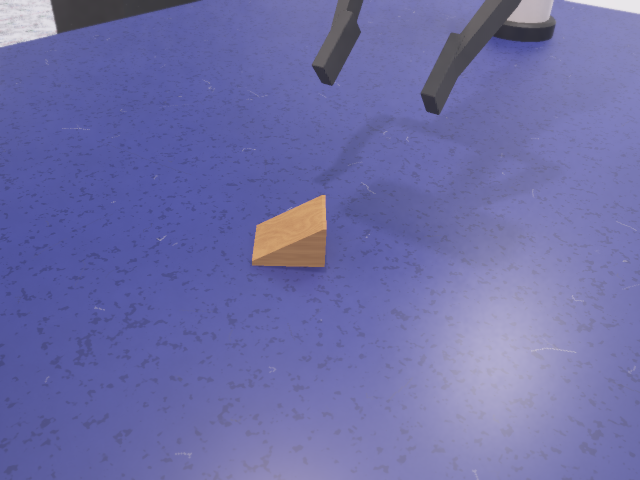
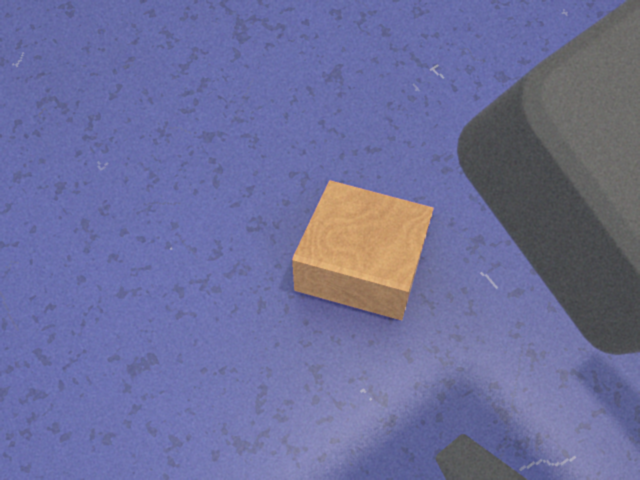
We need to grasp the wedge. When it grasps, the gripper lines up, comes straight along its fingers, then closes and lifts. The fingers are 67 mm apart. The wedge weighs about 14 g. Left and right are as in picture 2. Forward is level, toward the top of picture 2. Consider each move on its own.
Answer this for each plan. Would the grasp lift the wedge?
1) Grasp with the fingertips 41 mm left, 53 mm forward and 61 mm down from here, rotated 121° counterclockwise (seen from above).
Yes
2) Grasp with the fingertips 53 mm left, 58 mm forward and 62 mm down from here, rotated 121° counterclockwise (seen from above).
Yes
